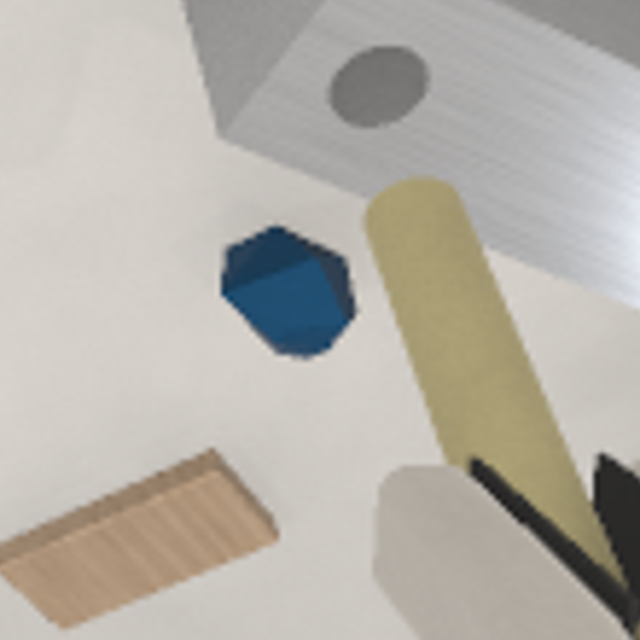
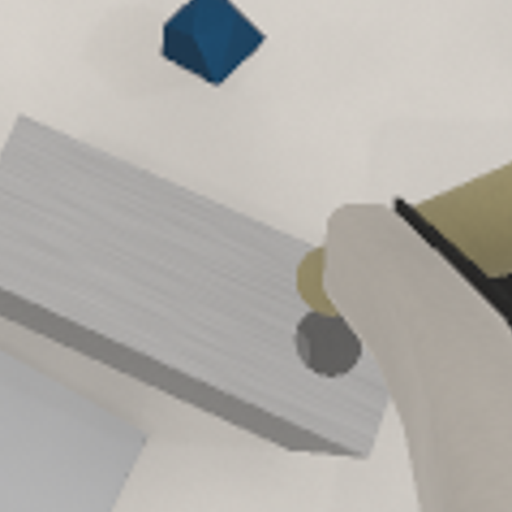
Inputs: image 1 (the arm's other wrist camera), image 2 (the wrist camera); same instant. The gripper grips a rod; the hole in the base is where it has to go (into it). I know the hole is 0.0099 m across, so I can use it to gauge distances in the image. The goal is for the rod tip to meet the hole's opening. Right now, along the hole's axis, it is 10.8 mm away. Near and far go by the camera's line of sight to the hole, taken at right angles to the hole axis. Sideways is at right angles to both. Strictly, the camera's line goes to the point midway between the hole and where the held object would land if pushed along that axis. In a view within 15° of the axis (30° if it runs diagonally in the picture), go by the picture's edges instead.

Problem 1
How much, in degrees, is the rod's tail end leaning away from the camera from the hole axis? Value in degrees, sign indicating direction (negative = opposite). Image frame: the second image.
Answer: 0
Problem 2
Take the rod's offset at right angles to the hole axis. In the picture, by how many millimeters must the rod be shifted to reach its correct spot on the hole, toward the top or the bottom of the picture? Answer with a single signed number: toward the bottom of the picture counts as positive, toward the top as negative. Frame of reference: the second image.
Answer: +8.1 mm
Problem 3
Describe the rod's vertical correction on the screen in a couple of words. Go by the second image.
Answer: Move it down
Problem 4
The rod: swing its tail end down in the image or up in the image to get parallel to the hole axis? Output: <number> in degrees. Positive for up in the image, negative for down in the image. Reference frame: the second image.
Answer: 0
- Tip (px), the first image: (412, 215)
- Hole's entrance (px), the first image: (378, 87)
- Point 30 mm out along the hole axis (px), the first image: (461, 289)
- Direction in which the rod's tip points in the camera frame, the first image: [-0.03, -0.68, 0.73]
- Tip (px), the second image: (329, 281)
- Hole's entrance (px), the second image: (328, 341)
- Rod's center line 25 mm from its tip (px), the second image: (393, 259)
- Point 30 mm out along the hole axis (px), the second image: (401, 326)
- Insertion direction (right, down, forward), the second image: [-0.03, 0.27, 0.96]
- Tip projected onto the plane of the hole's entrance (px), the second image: (308, 288)
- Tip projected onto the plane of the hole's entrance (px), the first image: (386, 148)
